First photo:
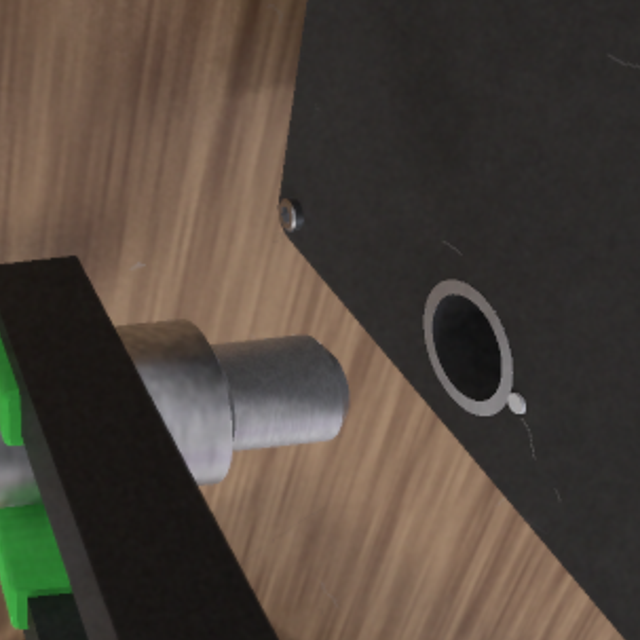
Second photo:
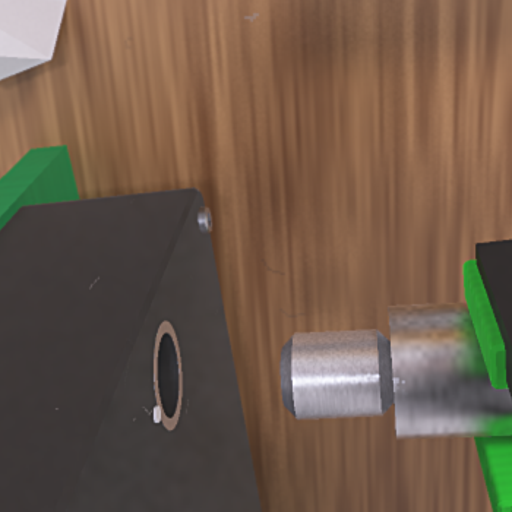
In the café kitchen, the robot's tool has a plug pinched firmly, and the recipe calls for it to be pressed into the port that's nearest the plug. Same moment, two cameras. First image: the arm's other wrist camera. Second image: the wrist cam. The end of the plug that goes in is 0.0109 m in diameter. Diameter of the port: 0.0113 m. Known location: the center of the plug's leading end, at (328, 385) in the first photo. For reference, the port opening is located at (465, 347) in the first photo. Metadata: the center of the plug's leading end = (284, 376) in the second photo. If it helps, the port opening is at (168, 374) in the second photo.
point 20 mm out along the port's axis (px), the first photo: (276, 372)
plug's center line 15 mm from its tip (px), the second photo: (399, 371)
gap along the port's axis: 16 mm
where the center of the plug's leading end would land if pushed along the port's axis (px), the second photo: (164, 387)
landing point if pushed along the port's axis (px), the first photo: (482, 365)

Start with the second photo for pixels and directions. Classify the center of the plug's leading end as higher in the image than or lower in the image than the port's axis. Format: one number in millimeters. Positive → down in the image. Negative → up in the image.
2

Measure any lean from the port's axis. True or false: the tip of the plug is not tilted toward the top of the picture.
False

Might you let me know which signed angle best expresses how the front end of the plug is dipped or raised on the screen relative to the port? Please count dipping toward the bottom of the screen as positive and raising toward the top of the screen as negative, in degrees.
-2°

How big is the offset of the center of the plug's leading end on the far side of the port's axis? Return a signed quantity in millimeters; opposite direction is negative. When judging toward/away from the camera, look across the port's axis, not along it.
-2

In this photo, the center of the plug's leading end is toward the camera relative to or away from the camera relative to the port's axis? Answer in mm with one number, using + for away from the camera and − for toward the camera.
-2

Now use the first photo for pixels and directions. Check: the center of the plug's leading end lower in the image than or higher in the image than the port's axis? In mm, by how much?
lower, 2 mm

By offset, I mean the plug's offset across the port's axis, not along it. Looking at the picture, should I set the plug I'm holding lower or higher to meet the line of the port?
higher
